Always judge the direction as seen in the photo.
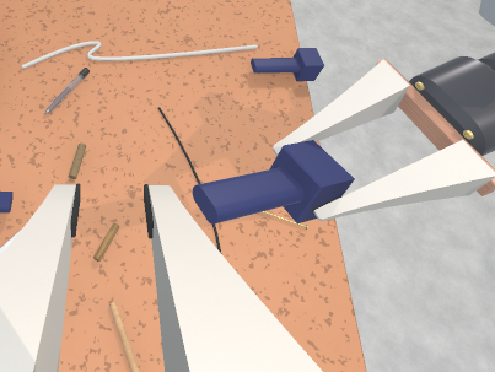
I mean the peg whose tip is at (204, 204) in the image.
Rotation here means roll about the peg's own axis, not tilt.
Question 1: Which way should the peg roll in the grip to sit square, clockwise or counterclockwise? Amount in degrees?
clockwise, 12.8°
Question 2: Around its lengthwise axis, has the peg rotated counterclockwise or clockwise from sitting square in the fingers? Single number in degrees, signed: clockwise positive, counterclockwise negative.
-12.8
